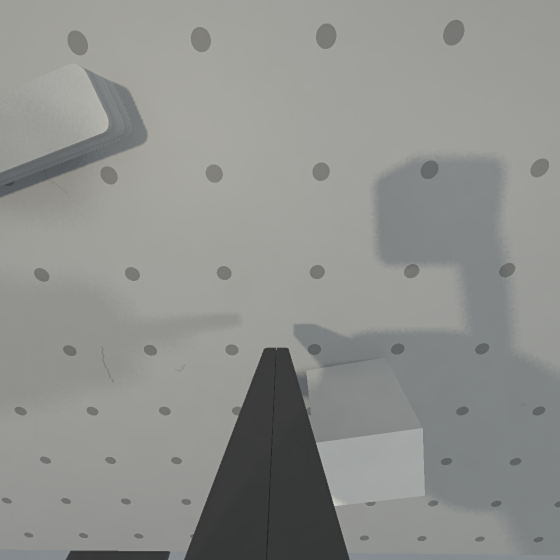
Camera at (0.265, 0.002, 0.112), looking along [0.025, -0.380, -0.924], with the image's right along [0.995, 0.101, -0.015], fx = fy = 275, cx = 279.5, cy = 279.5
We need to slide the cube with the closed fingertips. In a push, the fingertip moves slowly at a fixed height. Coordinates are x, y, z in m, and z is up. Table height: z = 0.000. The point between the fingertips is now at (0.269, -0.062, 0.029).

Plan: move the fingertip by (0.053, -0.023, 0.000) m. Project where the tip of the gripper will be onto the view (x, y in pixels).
(402, 411)

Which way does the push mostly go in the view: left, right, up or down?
right

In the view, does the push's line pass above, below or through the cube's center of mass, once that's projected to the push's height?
Above it

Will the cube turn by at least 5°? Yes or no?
Yes

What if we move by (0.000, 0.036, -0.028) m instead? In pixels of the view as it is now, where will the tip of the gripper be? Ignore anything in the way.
(286, 240)

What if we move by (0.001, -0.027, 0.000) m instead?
(272, 407)

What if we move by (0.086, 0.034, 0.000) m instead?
(546, 291)

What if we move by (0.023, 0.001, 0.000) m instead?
(340, 355)

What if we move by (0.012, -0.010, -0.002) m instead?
(303, 373)

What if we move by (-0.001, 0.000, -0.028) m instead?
(275, 314)
